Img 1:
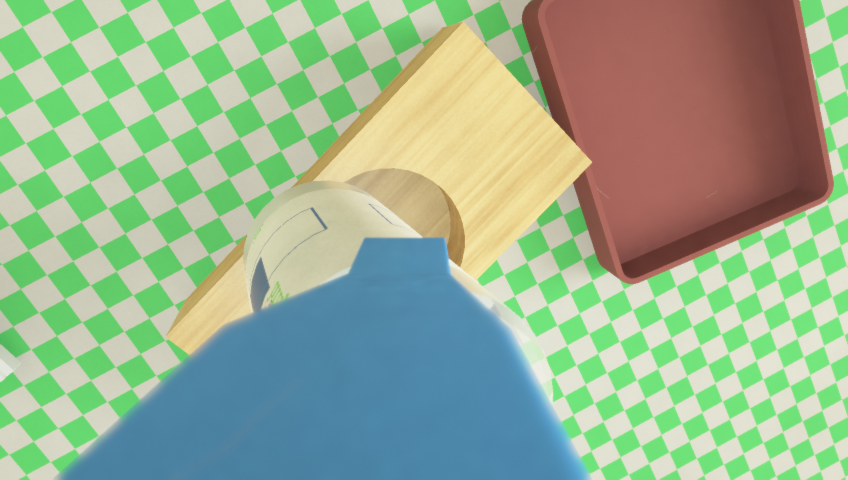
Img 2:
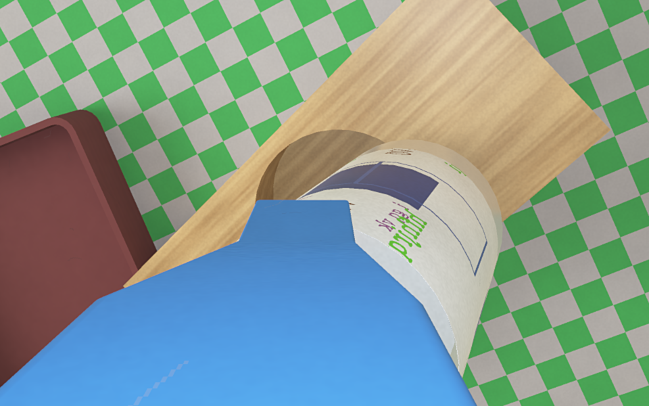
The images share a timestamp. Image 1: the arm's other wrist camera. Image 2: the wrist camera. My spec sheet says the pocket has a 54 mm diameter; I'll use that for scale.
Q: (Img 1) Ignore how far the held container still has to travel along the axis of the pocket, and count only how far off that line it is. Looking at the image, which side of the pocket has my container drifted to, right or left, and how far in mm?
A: Left, 22.3 mm
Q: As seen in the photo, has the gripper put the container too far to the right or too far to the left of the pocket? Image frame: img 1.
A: It has put it too far to the left.
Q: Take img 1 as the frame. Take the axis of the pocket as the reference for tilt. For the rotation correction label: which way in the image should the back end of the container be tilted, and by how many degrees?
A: Left, 9°
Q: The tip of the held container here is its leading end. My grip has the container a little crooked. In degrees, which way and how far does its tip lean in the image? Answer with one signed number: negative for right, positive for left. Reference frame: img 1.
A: 9°
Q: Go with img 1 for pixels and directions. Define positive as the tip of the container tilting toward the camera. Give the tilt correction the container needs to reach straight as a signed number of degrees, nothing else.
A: -2
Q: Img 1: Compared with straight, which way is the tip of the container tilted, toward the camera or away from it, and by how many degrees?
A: Toward the camera, 2°
